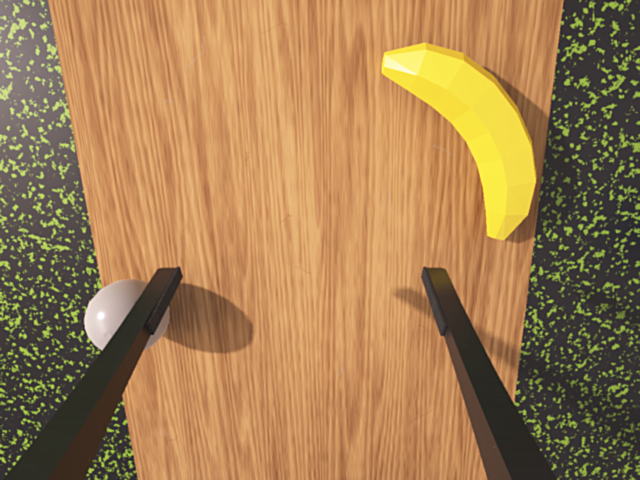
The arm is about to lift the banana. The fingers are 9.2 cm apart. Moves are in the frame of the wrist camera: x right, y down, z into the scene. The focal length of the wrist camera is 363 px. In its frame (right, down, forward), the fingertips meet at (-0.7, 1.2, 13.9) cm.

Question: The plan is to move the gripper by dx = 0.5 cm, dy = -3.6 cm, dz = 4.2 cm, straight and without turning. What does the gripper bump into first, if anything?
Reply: Nothing
